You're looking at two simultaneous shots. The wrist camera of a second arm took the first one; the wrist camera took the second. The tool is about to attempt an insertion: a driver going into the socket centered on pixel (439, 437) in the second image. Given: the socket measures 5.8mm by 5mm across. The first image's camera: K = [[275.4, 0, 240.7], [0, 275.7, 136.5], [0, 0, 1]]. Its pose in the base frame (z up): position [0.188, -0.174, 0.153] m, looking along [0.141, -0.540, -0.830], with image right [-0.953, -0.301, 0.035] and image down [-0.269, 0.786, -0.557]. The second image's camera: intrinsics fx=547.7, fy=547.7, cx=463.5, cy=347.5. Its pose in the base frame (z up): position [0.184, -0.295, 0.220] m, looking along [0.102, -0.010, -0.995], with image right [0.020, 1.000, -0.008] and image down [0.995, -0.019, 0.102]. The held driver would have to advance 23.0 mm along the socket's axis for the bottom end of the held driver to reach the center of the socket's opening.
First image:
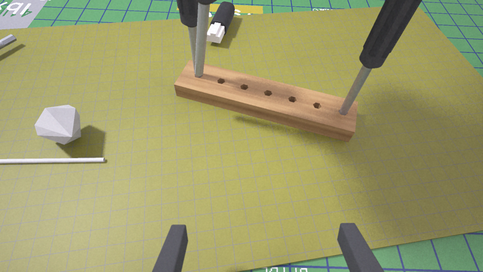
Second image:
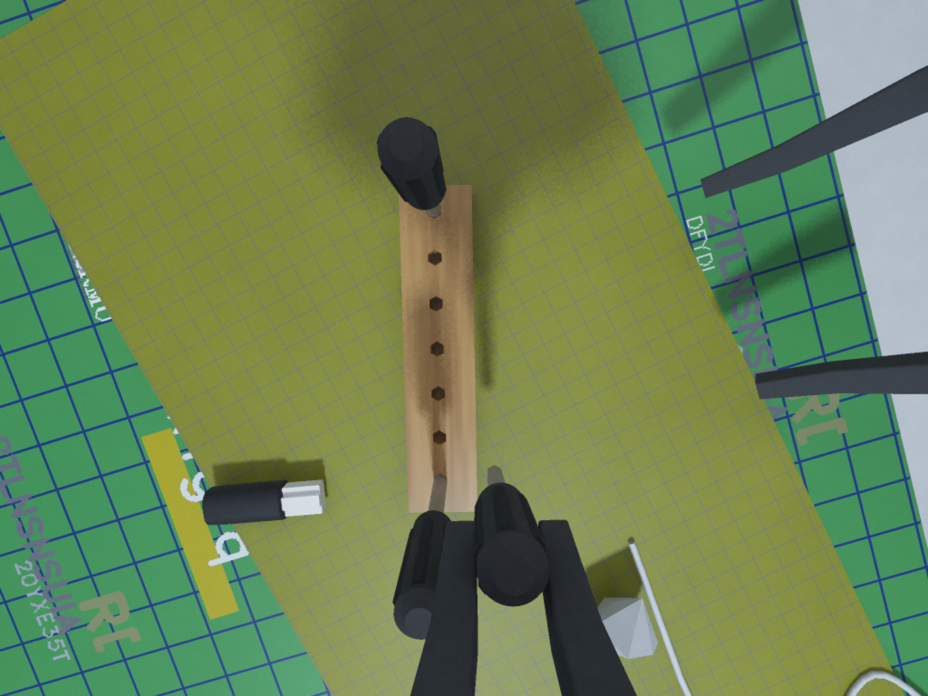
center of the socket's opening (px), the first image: [221, 80]
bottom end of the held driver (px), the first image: [198, 73]
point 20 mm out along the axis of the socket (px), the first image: [220, 58]
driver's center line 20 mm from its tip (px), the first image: [200, 47]
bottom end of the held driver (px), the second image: [494, 472]
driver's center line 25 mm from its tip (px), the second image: [497, 487]
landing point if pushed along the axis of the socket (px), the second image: [491, 453]
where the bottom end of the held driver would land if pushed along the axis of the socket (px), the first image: [202, 98]

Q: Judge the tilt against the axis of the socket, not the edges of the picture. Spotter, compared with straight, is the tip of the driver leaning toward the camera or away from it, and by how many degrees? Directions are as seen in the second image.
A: Away from the camera, 9°

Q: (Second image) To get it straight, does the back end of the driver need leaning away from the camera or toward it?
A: Away from the camera

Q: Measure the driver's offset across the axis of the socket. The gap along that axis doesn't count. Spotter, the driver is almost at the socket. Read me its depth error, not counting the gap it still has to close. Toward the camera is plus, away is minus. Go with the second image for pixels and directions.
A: -6 mm

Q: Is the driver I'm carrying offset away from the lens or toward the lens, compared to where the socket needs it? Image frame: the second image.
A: It's offset away from the lens.

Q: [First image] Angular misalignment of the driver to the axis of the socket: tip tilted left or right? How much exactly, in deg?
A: left, 8°

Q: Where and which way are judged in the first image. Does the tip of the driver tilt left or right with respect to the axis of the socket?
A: left
